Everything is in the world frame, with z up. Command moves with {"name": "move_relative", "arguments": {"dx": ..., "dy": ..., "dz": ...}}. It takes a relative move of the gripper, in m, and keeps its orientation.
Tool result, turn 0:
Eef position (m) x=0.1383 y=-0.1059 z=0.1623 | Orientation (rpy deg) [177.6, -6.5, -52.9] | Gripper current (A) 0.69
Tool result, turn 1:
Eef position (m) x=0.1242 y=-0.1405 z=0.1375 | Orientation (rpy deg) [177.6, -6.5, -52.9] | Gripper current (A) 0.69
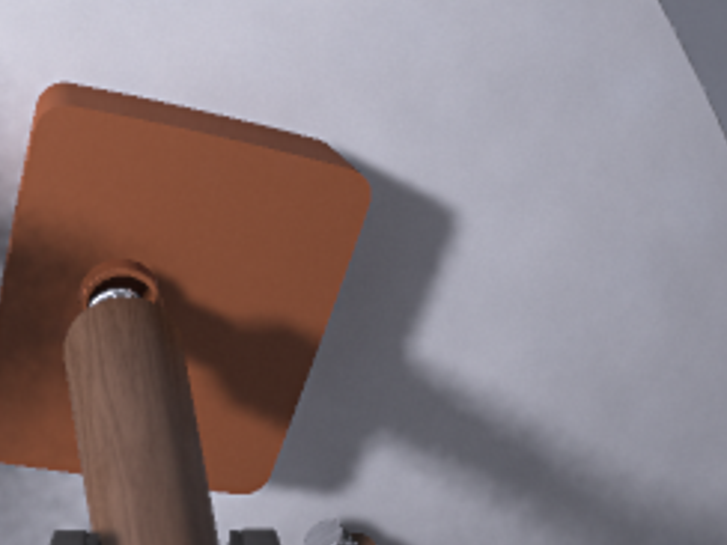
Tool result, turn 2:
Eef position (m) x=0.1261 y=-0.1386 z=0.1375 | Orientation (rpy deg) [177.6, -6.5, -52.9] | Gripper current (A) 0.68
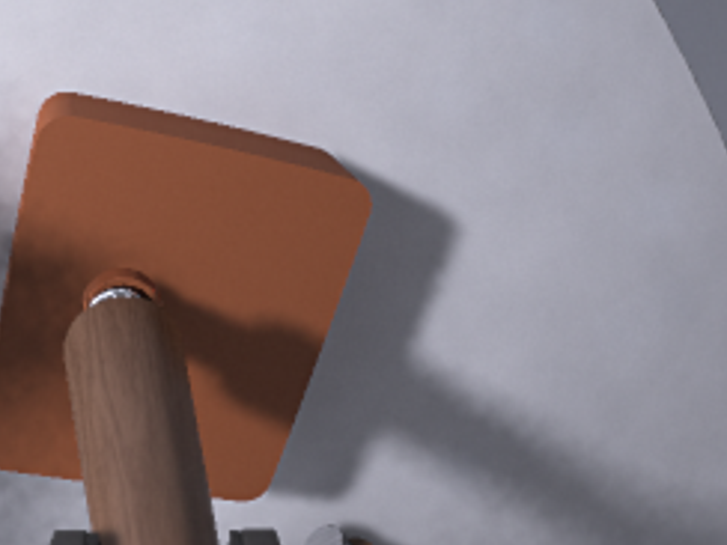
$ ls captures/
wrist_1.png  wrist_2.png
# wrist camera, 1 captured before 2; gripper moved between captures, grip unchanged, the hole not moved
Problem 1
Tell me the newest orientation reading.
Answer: [177.6, -6.5, -52.9]
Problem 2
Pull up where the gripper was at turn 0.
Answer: x=0.1383 y=-0.1059 z=0.1623
